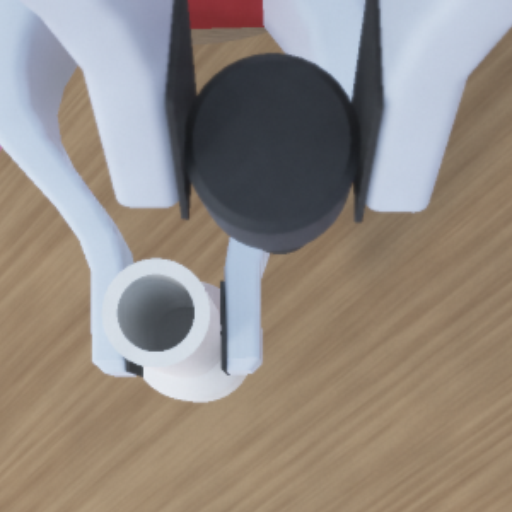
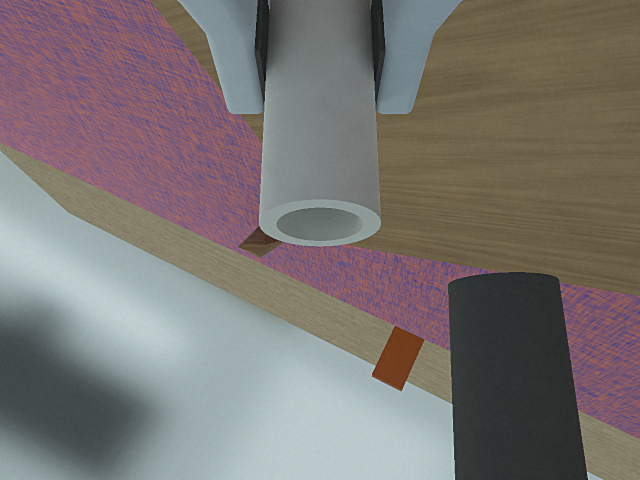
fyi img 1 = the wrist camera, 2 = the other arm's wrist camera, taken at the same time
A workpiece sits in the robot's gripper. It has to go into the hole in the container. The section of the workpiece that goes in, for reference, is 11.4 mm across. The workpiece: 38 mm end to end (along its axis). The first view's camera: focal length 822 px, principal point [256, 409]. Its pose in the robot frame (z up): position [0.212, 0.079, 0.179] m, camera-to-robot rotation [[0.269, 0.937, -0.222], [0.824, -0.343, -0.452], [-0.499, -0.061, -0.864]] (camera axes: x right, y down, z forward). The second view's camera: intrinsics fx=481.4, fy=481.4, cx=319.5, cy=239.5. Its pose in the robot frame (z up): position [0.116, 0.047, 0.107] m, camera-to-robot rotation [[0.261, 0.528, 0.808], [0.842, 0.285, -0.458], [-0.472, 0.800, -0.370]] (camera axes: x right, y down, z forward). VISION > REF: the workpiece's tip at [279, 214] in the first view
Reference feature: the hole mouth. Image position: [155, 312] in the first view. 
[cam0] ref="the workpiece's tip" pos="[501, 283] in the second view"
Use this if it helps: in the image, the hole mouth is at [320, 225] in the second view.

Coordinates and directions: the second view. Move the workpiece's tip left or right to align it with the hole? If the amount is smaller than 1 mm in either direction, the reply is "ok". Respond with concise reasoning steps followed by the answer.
Tip at [501, 283], hole at [320, 225]
Gap along the axis ≈ 11.2 mm
Pushed straight in, it lands at [488, 185]
Its miss has a component of 168.8 px right
Scale that way ≈ 8.27 px/mm
Offset = 168.8 / 8.27 = 20.4 mm
So: left
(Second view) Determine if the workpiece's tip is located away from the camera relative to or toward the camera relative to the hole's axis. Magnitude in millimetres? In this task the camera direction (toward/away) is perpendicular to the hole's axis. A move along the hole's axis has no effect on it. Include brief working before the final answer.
Tip at [501, 283], hole at [320, 225]
Gap along the axis ≈ 11.2 mm
Pushed straight in, it lands at [488, 185]
Its miss has a component of 27.5 px toward the camera
Scale that way ≈ 3.35 px/mm
Offset = 27.5 / 3.35 = 8.2 mm
So: toward, 8.2 mm
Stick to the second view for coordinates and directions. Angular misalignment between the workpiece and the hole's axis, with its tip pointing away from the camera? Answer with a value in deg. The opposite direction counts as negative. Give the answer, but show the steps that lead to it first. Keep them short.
If it were straight, the workpiece would be seen about 76° from end-on
It's seen about 79° from end-on
Its tail end leans 79 - 76 = 3° away from the camera, so its tip points toward the camera
So: -3
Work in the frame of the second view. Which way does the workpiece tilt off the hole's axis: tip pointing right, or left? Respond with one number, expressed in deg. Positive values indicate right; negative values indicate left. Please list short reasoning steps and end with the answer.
Tip at [501, 283]
10 mm back along its center line: [510, 384]
If it were straight, that would be at [515, 384]
The difference has a component of 3.5 px left
At about 10.89 px/mm, that's 3.5 / 10.89 = 0.3 mm
Its tail end leans asin(0.3 / 10) = 2° that way, so its tip points right
So: +2
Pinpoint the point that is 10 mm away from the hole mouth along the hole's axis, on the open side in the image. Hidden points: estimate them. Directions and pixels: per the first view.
[144, 304]
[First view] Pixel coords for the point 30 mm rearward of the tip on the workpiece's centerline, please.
[273, 163]
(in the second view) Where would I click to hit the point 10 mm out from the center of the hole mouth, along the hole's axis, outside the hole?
[320, 298]
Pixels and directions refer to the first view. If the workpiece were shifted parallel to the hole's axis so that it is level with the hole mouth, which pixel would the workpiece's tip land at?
[280, 232]
